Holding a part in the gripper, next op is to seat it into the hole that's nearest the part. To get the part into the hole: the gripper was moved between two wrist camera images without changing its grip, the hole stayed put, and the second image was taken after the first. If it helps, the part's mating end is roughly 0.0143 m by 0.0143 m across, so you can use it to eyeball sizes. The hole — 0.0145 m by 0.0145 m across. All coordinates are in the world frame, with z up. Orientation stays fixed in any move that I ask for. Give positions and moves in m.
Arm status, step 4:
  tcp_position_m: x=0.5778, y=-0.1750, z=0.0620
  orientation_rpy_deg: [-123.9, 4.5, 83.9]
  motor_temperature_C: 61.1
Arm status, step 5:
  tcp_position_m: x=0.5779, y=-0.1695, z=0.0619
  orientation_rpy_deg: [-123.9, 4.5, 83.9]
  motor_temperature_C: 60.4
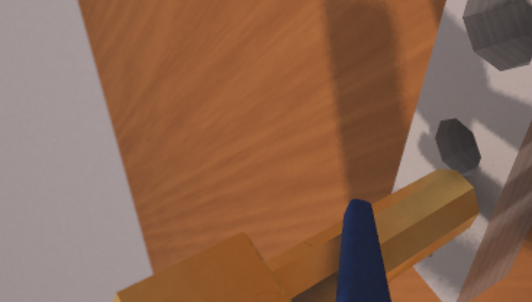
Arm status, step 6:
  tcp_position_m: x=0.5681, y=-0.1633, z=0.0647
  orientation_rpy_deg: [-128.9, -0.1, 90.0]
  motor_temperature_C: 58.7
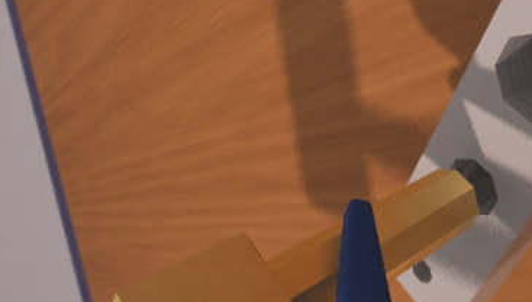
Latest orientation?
[-128.9, -0.1, 90.0]
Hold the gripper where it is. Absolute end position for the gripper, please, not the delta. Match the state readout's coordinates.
x=0.5681, y=-0.1633, z=0.0647
